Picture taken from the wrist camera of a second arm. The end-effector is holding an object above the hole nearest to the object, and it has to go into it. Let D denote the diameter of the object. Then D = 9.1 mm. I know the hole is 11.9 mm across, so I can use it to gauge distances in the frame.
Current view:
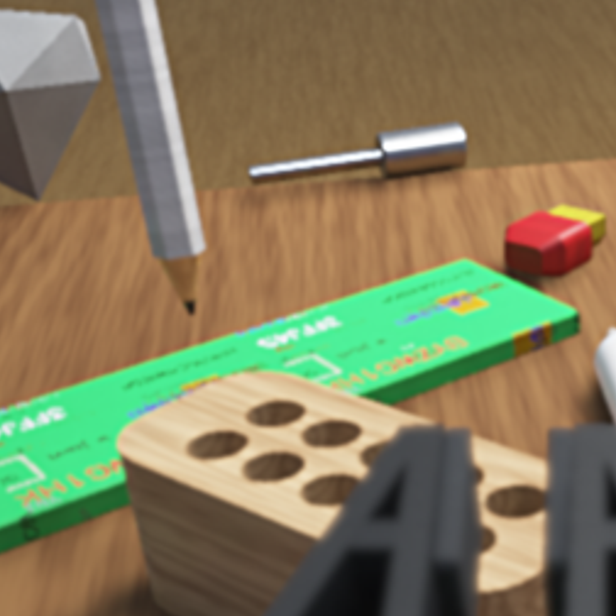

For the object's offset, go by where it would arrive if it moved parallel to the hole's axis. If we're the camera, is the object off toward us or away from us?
away from us
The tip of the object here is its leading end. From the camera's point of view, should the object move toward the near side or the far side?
Toward the near side.
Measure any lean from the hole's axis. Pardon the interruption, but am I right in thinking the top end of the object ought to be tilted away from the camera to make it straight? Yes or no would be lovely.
No
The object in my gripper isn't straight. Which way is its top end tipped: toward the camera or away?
Away from the camera.
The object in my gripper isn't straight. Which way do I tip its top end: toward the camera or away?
Toward the camera.
